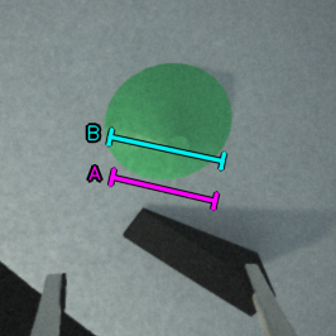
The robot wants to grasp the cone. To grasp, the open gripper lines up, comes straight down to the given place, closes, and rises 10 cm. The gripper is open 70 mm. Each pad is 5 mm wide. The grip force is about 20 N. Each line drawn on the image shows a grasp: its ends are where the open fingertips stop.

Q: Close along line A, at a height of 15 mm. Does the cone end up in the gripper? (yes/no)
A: no
